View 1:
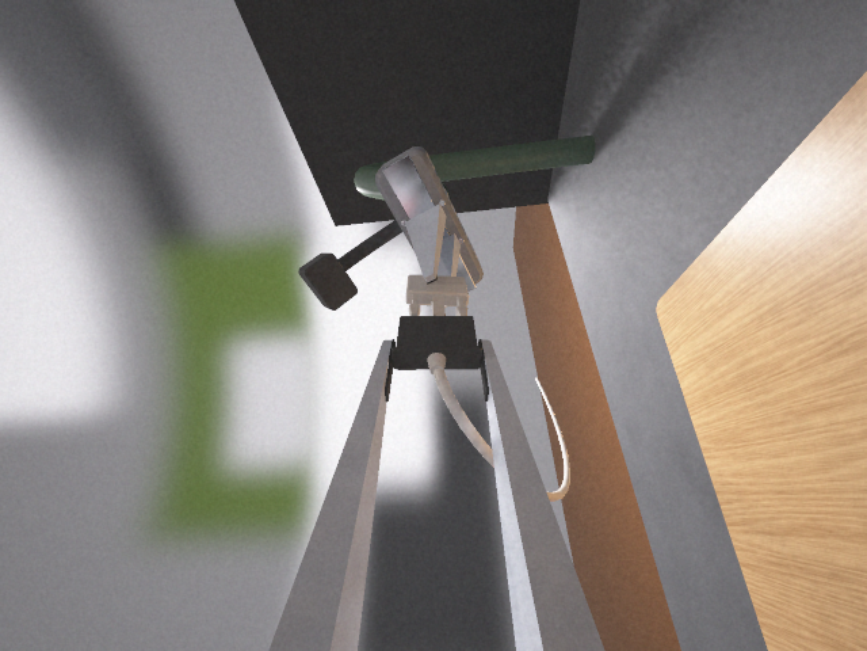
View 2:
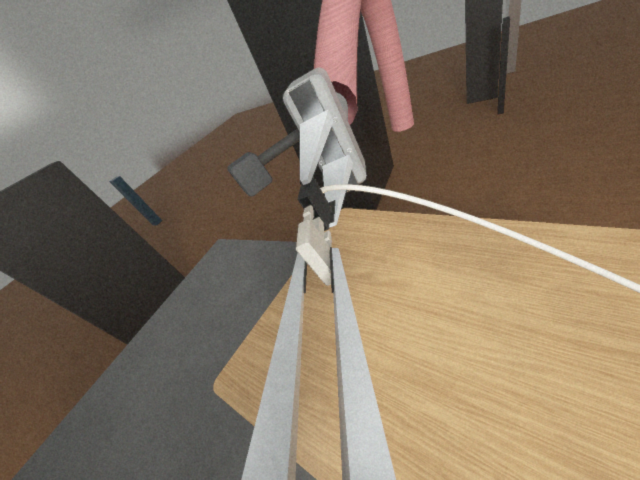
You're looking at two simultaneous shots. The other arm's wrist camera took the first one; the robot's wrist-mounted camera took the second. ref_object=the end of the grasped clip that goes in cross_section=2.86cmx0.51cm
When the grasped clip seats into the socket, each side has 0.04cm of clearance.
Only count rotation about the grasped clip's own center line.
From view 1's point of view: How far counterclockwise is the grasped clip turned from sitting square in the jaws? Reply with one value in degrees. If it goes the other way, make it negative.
-31
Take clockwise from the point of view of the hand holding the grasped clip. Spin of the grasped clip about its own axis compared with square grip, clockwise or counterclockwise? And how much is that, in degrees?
Counterclockwise, 31°
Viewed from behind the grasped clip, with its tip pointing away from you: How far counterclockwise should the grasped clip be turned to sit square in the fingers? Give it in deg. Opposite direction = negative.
-31
